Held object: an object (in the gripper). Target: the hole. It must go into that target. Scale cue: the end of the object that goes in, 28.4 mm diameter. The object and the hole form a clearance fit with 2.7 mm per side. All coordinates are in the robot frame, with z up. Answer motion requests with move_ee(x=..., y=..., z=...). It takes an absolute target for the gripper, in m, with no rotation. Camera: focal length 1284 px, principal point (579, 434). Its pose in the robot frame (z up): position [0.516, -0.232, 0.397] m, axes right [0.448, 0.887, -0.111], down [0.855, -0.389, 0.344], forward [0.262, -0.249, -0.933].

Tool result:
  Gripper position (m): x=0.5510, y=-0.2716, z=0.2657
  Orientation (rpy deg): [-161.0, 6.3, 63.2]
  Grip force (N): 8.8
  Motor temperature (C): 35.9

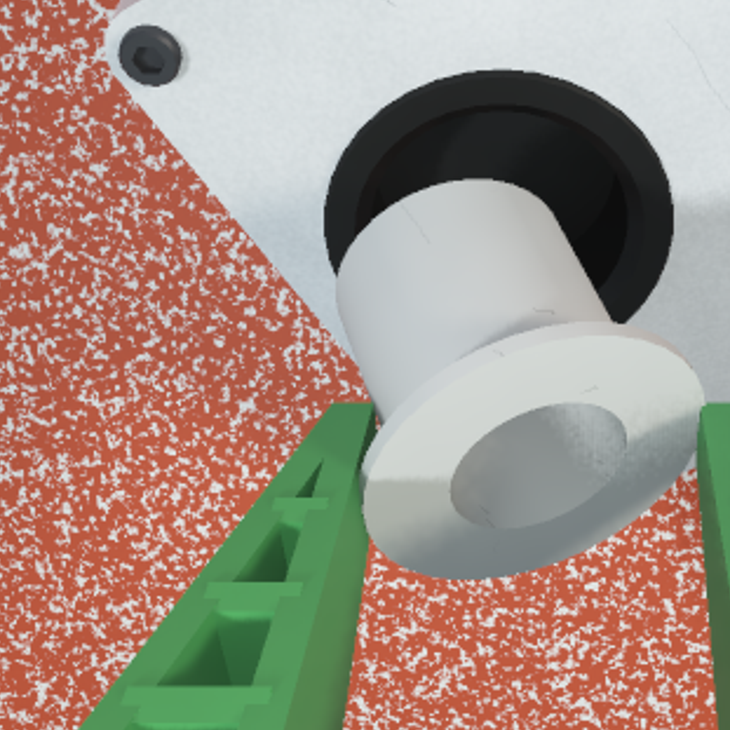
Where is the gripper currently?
x=0.5510, y=-0.2716, z=0.2657

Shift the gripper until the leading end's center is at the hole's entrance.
move_ee(x=0.5511, y=-0.2680, z=0.2496)

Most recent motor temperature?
35.9 C
